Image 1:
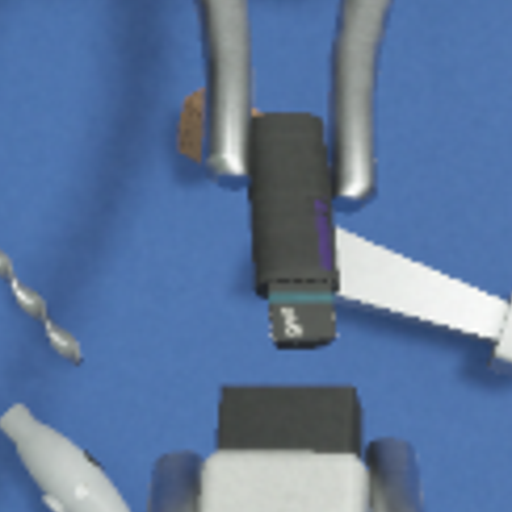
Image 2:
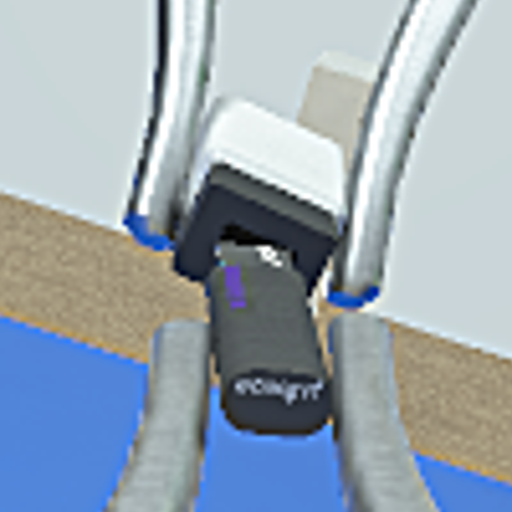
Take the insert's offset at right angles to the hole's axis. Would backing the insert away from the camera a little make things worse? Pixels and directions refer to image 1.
No
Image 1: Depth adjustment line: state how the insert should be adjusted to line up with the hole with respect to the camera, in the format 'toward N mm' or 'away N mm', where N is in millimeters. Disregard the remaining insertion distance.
away 2 mm
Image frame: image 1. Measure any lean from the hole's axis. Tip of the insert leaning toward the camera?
Yes
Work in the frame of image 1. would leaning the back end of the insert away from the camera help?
no
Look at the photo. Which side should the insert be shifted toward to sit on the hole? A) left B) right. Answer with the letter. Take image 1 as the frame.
A
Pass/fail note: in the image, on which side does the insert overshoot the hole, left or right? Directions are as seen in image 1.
Right
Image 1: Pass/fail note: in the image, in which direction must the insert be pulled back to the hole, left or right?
Left
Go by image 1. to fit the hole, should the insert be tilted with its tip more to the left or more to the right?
left
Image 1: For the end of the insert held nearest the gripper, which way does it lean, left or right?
left
